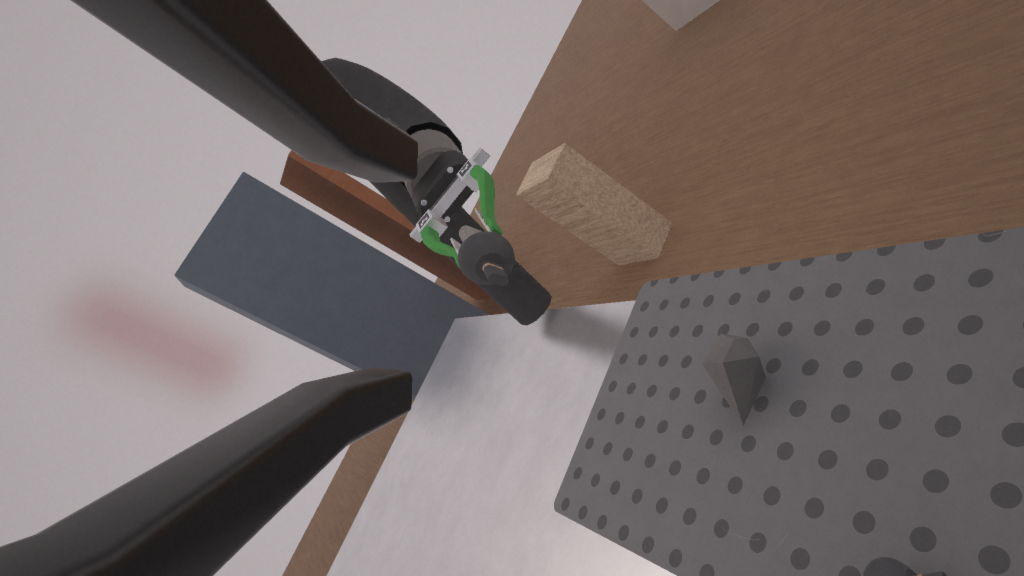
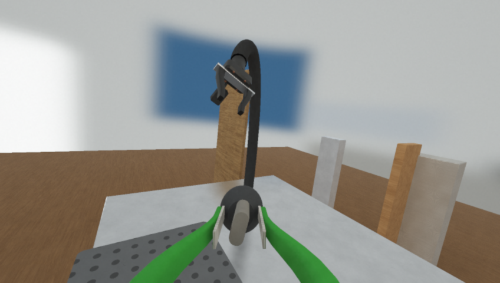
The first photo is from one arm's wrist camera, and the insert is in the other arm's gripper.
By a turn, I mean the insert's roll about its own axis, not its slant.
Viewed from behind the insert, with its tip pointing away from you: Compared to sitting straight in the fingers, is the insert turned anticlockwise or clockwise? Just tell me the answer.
Clockwise
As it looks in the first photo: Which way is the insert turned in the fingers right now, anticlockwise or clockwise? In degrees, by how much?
14° anticlockwise
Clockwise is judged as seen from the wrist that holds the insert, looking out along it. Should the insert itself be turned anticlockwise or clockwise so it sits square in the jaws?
Anticlockwise
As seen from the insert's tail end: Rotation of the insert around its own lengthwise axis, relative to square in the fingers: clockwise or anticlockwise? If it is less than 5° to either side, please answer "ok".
Clockwise
